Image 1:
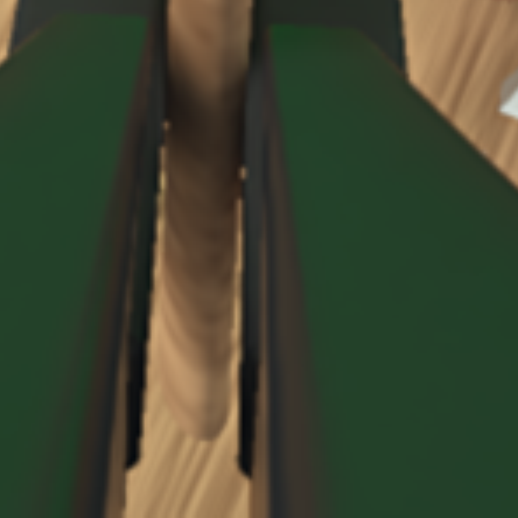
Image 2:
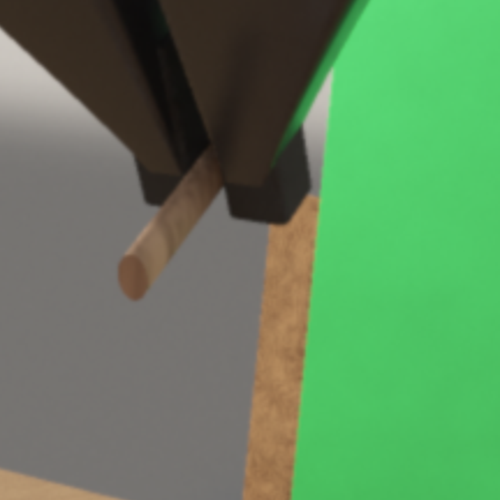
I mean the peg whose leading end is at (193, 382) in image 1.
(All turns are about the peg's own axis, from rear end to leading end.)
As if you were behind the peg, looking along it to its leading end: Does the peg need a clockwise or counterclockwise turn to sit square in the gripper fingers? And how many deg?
15.9° clockwise
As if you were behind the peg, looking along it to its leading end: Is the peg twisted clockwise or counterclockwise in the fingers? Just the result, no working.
counterclockwise
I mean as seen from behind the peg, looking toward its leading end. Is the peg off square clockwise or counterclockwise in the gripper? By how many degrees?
15.9° counterclockwise
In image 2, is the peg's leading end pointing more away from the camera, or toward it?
toward
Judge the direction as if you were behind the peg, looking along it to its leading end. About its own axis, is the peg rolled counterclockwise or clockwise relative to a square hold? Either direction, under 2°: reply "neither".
counterclockwise
